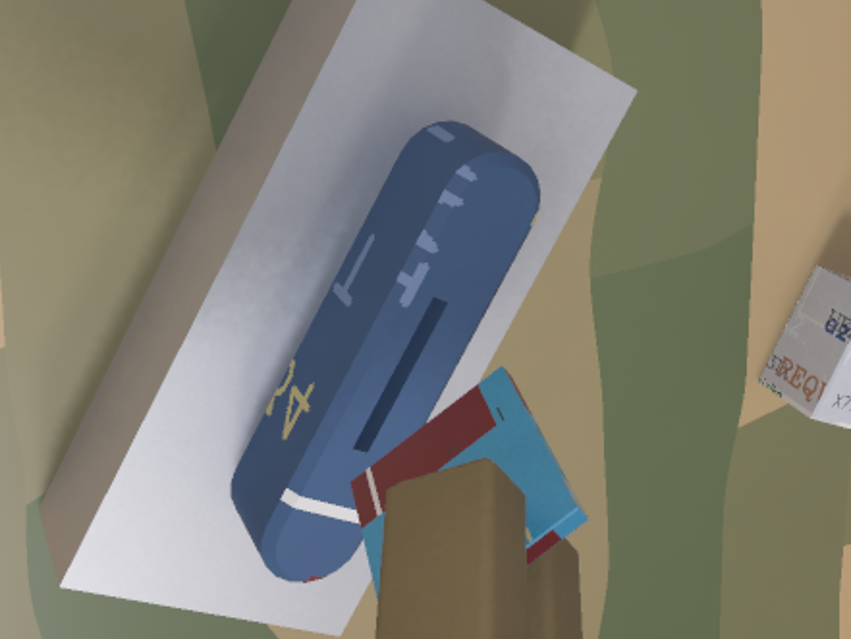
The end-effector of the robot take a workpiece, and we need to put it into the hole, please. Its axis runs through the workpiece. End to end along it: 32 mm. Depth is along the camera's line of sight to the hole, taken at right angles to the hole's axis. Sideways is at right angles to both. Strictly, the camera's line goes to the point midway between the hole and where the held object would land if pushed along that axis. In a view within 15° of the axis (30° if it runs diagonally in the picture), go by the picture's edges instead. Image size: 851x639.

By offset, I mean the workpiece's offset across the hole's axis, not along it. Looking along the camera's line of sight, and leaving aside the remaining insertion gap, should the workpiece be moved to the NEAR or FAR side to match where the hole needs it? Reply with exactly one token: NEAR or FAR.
FAR
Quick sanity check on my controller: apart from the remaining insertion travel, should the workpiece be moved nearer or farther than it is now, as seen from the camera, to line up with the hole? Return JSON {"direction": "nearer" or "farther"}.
{"direction": "farther"}
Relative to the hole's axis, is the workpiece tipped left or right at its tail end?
Left
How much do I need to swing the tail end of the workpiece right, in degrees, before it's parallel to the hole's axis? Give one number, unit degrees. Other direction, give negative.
10
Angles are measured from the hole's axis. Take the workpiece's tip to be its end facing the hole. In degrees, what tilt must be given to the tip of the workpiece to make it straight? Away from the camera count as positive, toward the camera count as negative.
-10°
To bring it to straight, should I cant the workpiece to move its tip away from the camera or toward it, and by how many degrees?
Tip toward the camera, 10°
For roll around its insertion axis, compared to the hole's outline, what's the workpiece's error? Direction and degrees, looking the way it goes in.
Clockwise 23°
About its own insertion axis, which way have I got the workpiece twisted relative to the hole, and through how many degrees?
Clockwise, through 23 degrees.
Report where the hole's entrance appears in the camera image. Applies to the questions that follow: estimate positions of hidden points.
[400, 376]
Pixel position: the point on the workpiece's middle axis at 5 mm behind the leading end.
[438, 448]
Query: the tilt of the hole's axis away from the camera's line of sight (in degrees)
37°
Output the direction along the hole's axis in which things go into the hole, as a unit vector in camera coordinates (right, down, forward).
[-0.45, -0.36, 0.82]
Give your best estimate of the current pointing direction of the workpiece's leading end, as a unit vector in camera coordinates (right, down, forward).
[-0.22, -0.35, 0.91]
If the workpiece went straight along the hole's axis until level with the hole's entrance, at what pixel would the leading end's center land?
[374, 363]
